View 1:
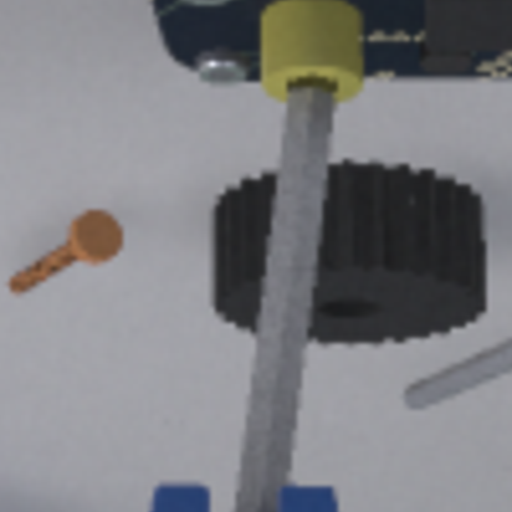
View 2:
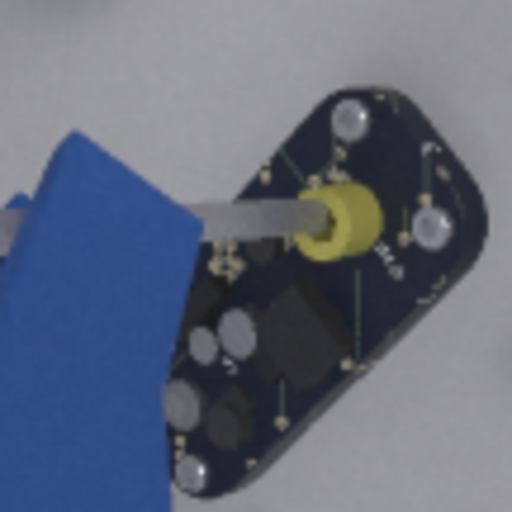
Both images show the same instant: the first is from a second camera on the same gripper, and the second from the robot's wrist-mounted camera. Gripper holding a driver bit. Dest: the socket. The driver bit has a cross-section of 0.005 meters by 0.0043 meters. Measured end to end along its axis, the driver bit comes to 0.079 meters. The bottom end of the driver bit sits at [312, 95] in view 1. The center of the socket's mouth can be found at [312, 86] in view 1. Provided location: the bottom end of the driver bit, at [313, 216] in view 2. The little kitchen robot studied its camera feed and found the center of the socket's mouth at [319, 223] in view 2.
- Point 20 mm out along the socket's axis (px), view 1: [315, 293]
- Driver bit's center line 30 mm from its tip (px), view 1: [273, 407]
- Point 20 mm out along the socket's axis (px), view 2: [217, 240]
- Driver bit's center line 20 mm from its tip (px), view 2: [224, 221]
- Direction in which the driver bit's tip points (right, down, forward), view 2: [0.37, 0.07, 0.92]
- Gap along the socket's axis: 0.4 mm
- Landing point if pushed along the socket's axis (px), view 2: [314, 215]
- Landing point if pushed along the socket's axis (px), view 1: [312, 91]
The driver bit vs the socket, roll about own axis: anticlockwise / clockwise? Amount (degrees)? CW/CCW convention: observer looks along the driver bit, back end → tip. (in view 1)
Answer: Can't tell exactly from this view: probably between 14° clockwise and 15° anticlockwise. I'd look again from closer, or from another side.
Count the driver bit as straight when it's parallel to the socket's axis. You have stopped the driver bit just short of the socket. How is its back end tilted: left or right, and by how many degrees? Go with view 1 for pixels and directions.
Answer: Left, 7°
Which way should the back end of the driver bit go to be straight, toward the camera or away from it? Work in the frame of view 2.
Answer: Away from the camera, by 6°.
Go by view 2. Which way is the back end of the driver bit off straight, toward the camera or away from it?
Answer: Toward the camera, by 6°.
